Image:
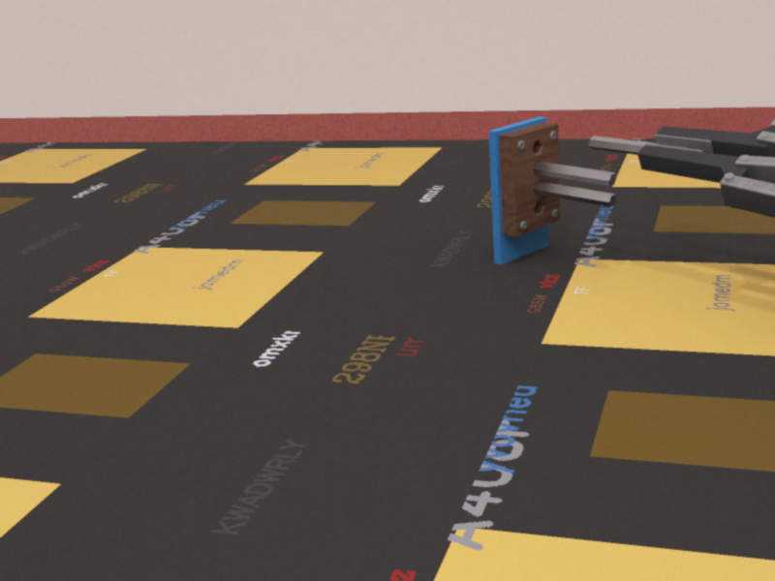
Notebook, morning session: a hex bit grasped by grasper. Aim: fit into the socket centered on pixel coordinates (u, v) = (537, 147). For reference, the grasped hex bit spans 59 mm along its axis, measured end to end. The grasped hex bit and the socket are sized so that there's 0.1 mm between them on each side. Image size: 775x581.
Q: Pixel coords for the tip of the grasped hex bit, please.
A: [592, 142]
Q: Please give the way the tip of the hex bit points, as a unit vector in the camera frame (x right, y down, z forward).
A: [-0.68, -0.20, 0.70]
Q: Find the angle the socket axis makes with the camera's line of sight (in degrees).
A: 51.4 deg
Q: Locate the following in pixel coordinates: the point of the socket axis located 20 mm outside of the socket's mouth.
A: [566, 151]
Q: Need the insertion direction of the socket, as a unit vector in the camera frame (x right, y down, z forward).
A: [-0.68, -0.20, 0.70]
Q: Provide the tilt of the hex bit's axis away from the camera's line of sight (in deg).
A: 54.1 deg
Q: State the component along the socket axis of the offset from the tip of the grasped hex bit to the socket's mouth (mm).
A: 21.0 mm
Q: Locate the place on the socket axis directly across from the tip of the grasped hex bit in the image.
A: [568, 151]
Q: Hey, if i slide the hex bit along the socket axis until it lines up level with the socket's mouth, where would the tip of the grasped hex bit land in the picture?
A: [561, 138]
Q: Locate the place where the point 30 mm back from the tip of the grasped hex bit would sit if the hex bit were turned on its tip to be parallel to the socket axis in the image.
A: [637, 148]
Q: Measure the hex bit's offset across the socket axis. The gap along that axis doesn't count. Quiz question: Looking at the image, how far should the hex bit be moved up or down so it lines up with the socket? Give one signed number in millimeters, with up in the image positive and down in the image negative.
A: -6.8 mm
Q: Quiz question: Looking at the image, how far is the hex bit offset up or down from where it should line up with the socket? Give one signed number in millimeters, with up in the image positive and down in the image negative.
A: +6.8 mm
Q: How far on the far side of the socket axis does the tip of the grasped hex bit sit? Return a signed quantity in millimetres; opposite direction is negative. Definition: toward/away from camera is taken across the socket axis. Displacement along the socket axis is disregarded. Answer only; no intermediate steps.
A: 20.4
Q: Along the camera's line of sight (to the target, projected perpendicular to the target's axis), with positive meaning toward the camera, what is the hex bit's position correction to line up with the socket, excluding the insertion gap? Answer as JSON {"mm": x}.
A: {"mm": 20.4}
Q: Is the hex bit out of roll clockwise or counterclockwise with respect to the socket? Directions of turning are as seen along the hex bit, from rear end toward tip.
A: counterclockwise
